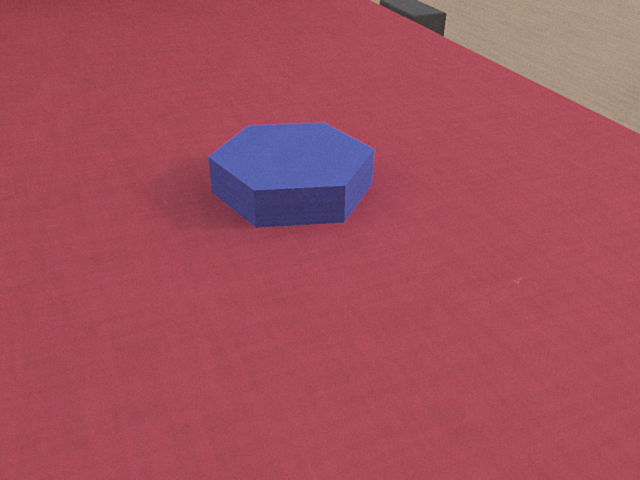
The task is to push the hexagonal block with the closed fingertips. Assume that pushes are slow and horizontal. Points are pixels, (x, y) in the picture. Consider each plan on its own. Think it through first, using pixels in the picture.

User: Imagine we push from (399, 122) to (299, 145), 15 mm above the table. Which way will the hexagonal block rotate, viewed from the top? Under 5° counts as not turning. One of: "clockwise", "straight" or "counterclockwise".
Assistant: Center of mass: (292, 170)
Looking along the push, its line passes 15 mm right of the center of mass.
Pushing on the right turns it counterclockwise.
Answer: counterclockwise

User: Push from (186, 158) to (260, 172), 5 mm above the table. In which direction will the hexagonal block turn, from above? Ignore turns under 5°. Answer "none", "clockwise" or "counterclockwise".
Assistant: Center of mass: (292, 170)
The line of the push goes through the center of mass.
That leaves almost no lever to turn it.
Answer: none

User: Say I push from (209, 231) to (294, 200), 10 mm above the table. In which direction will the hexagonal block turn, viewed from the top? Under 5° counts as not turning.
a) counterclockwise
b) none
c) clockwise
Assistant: Center of mass: (292, 170)
Looking along the push, its line passes 25 mm right of the center of mass.
Pushing on the right turns it counterclockwise.
Answer: a

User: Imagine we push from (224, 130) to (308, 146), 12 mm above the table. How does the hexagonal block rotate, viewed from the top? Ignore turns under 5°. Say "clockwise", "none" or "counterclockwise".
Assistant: Center of mass: (292, 170)
Looking along the push, its line passes 26 mm left of the center of mass.
Pushing on the left turns it clockwise.
Answer: clockwise

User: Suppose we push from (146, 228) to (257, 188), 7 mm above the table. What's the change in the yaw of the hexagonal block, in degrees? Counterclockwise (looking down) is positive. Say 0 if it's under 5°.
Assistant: Center of mass: (292, 170)
Looking along the push, its line passes 1 mm left of the center of mass.
That leaves almost no lever to turn it.
Answer: 0
